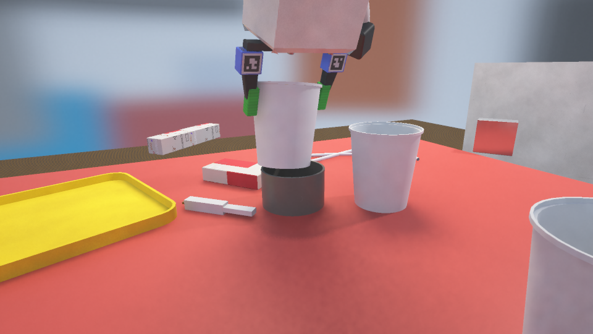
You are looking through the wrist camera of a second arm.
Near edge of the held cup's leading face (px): (283, 168)
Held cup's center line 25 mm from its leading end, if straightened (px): (283, 136)

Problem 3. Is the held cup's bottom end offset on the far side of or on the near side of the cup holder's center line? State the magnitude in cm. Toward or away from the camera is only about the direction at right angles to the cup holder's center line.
Unclear from this view: somewhere between 0.2 cm to the near side and 1.1 cm to the far side. I'd look again from closer, or from another side.
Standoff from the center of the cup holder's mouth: 0.3 cm
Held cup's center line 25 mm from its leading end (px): (284, 135)

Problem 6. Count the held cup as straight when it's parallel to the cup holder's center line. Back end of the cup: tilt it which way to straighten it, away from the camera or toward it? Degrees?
Toward the camera, 7°

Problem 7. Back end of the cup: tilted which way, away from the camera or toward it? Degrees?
Away from the camera, 7°
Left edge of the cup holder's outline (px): (262, 168)
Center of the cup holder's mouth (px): (292, 167)
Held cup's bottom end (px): (284, 163)
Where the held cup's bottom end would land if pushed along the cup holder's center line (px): (284, 167)

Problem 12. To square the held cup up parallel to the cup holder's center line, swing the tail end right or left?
Left

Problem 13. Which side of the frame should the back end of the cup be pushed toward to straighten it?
Left
